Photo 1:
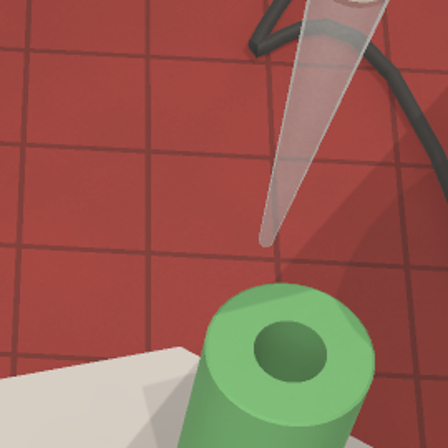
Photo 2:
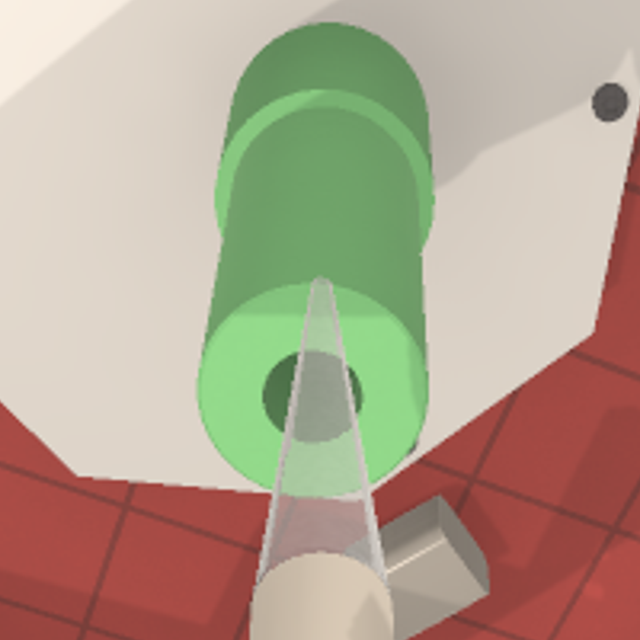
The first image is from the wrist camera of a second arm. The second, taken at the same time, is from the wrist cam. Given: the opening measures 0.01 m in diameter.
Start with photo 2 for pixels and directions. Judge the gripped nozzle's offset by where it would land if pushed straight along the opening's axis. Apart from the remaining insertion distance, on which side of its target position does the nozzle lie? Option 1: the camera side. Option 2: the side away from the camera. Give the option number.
1

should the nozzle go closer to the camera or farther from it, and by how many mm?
farther from the camera, 14.1 mm

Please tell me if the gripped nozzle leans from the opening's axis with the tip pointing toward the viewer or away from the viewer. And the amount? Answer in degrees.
toward, 1°

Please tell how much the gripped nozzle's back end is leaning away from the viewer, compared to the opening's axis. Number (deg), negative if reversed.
1

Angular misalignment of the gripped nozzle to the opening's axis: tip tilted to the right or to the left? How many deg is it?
left, 1°
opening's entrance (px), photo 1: (290, 351)
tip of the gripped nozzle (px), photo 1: (265, 241)
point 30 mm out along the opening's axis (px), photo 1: (334, 218)
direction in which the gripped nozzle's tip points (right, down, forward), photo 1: [-0.05, 0.50, 0.87]
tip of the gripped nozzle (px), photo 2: (321, 286)
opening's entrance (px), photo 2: (312, 397)
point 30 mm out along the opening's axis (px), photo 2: (302, 558)
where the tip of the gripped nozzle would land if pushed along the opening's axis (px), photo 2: (323, 259)
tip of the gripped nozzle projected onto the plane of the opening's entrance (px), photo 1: (257, 268)

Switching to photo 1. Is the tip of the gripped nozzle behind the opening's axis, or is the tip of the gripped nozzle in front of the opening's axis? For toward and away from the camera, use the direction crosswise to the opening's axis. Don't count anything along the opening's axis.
behind

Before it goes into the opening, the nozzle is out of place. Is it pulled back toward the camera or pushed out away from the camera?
Pushed out
